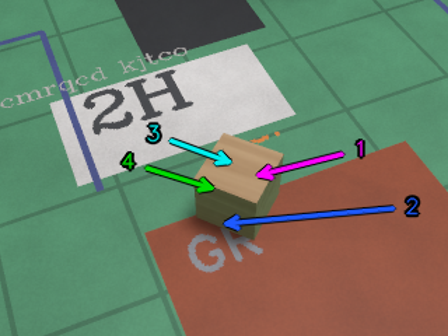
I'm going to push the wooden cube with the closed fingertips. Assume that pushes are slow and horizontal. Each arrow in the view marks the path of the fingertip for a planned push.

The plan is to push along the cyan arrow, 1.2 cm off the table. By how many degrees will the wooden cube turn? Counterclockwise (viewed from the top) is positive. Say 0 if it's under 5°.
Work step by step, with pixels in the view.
The push goes from (171, 140) to (228, 161).
In the view, it goes mostly right.
The center of mass is at (238, 186).
The push's line passes above the center of mass.
Pushing right, above the center of mass, turns it clockwise.
Answer: -42
